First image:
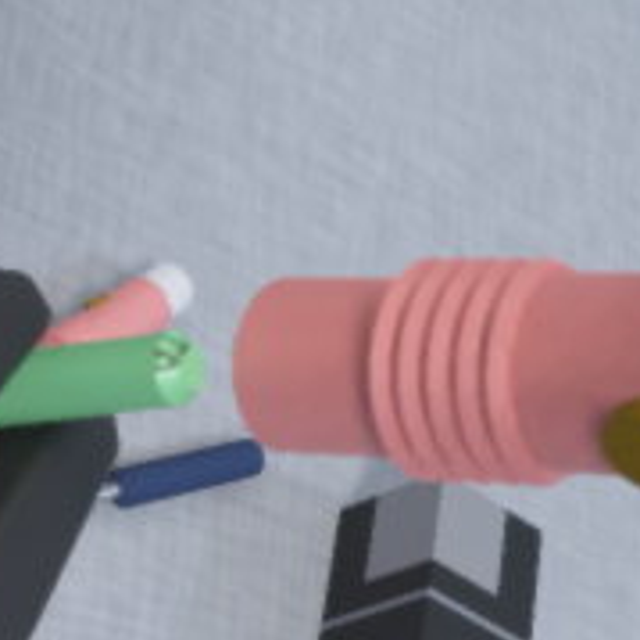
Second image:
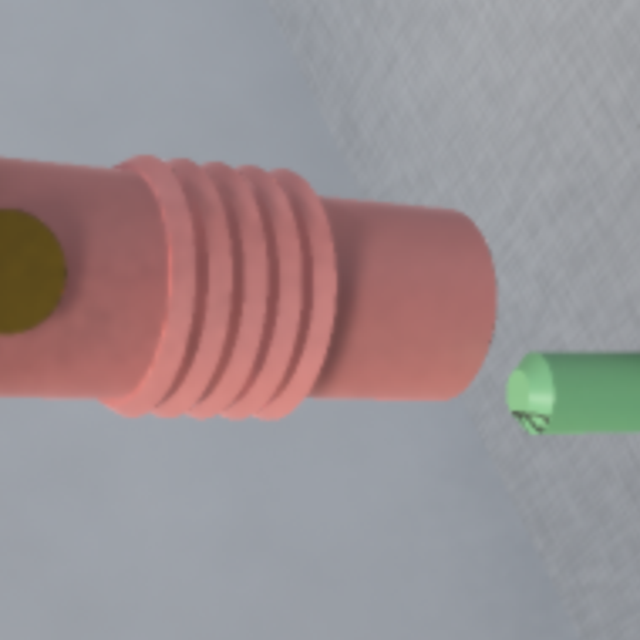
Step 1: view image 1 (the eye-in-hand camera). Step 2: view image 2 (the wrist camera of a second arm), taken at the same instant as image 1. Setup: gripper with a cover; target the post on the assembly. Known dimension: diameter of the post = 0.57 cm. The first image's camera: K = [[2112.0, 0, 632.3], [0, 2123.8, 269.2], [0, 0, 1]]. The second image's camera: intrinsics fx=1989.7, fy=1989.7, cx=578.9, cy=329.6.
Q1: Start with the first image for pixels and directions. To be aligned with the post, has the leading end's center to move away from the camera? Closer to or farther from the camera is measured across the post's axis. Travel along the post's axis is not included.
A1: No

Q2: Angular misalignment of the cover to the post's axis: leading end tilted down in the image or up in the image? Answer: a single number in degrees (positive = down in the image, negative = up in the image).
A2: -6

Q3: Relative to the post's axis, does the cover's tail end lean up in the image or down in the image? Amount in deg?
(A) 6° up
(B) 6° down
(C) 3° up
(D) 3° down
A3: B

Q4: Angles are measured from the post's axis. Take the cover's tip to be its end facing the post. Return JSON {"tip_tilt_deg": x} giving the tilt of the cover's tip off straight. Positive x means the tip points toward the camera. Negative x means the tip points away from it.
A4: {"tip_tilt_deg": -4}

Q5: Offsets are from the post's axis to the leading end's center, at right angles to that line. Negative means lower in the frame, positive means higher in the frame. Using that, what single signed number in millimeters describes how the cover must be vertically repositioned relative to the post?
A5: +1 mm

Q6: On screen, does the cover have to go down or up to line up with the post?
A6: Up
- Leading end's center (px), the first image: [284, 364]
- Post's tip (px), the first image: [191, 366]
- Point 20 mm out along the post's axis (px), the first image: [428, 339]
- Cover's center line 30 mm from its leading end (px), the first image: [627, 374]
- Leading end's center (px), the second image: [444, 305]
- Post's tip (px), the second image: [518, 393]
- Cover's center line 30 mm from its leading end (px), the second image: [35, 279]
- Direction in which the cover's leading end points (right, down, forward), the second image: [0.79, 0.04, 0.61]
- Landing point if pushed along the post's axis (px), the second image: [470, 305]
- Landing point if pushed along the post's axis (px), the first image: [262, 367]

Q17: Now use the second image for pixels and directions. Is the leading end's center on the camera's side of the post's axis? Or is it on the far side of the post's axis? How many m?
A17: Far side, 0.007 m

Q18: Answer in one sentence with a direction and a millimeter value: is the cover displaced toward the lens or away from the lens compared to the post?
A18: It is displaced 7 mm away from the lens.

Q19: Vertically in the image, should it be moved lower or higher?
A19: Lower
